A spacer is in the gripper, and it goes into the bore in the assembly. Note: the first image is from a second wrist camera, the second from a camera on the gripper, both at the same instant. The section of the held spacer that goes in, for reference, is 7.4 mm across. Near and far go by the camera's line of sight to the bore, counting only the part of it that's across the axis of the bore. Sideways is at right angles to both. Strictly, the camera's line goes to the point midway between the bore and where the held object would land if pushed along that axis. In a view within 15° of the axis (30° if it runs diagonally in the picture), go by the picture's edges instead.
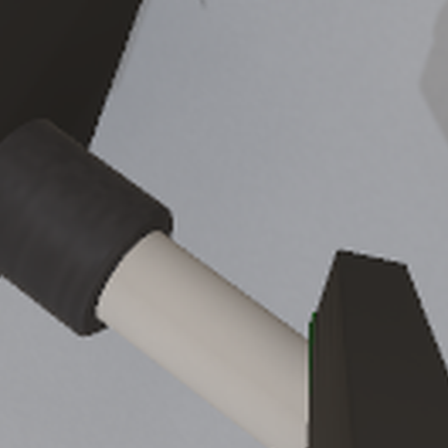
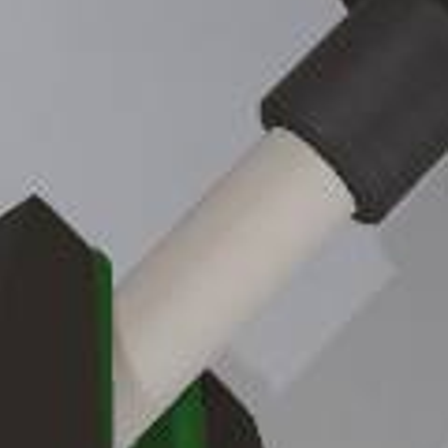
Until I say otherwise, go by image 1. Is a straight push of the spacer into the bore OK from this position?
Yes. It's lined up and straight, so slide it straight in.
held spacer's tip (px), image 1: (130, 275)
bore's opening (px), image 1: (128, 274)
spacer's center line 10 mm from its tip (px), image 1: (240, 357)
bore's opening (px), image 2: (314, 166)
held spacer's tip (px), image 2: (314, 169)
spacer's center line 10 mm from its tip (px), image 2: (205, 280)
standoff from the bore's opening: 0.2 mm
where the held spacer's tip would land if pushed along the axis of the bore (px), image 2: (315, 167)
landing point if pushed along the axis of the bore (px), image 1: (129, 273)
